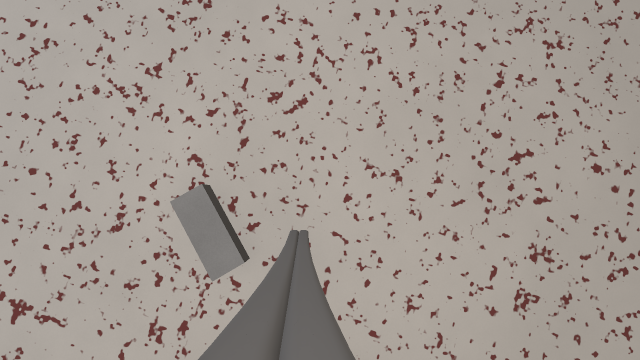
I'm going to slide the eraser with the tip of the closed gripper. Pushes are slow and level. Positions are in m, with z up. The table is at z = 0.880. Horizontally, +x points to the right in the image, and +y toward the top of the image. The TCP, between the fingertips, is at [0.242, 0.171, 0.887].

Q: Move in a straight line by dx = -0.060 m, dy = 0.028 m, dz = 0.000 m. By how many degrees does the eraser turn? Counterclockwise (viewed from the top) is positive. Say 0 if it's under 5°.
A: 21

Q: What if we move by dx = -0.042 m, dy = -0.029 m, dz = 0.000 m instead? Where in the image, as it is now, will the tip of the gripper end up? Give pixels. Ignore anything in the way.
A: [224, 290]

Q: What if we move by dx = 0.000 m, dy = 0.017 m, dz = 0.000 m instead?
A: [299, 208]

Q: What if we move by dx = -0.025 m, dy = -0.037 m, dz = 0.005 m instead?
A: [252, 308]
